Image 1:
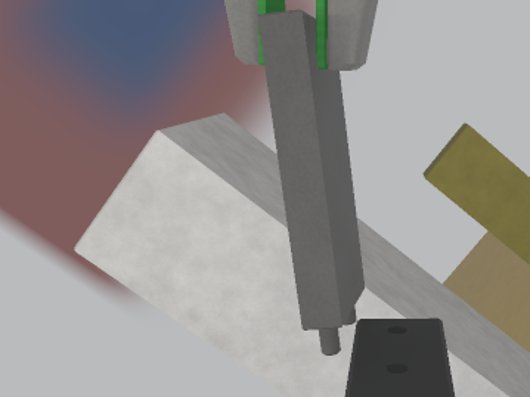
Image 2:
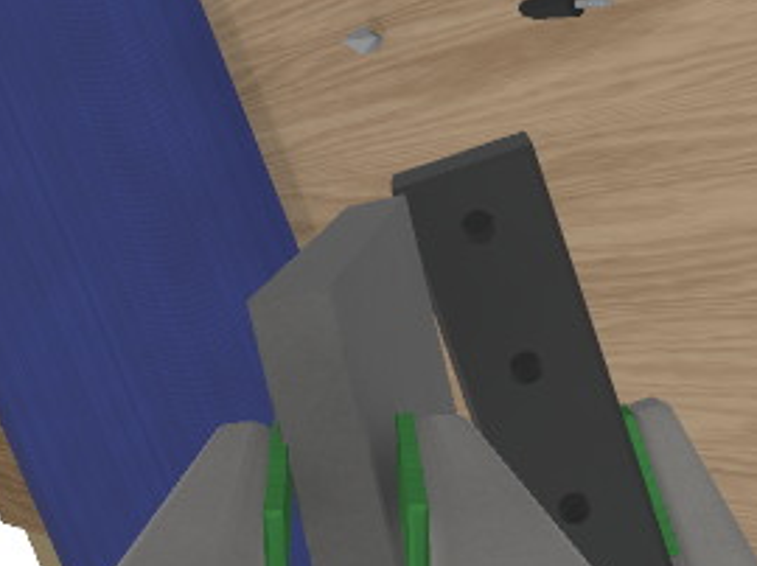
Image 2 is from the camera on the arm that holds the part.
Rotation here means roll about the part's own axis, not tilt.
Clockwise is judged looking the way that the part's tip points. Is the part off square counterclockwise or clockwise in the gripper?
Counterclockwise
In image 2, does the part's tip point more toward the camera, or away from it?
Away
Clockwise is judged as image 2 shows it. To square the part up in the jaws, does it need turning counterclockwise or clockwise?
Clockwise
